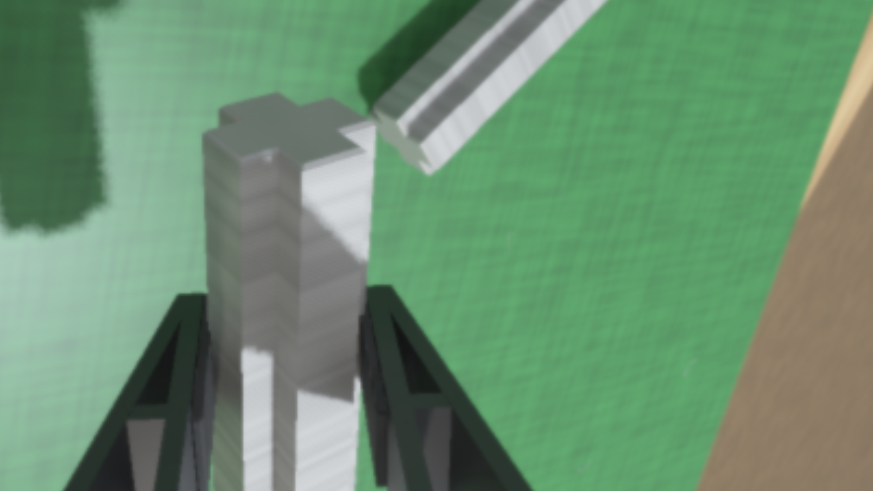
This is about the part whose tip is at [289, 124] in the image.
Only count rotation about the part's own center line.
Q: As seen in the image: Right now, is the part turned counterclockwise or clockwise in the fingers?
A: Counterclockwise
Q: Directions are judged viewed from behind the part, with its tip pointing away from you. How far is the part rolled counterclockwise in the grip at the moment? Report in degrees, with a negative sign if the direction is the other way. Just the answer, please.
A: -31
